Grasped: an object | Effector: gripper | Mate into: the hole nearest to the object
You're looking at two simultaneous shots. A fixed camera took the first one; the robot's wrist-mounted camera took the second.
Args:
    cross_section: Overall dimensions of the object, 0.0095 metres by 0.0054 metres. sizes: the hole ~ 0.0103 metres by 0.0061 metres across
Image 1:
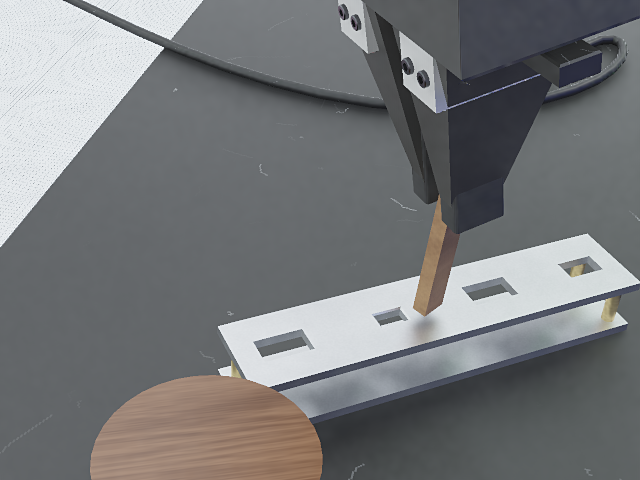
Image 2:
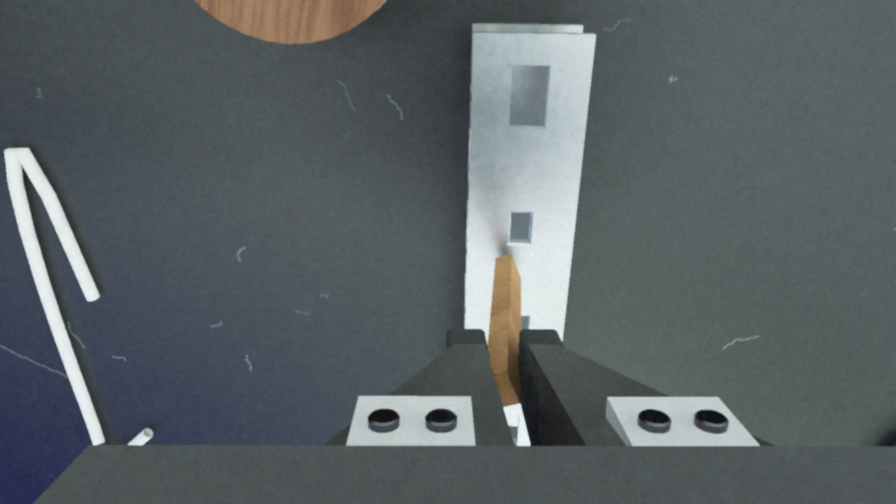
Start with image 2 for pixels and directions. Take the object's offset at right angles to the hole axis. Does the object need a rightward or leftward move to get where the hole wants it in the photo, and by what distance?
Rightward, 5.6 mm
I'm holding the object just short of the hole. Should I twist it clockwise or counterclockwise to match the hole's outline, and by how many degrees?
Clockwise, 22 degrees.
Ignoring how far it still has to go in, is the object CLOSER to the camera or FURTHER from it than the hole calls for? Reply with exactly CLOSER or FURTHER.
FURTHER
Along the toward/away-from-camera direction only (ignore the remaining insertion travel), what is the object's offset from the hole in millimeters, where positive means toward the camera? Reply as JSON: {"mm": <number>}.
{"mm": -11.0}
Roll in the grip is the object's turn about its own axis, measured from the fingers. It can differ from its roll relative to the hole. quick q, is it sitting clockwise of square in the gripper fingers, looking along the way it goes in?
no
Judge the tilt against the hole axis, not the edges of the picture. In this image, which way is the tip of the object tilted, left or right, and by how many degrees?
Right, 5 degrees
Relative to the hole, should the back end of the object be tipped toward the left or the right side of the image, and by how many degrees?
Toward the right side, 5 degrees
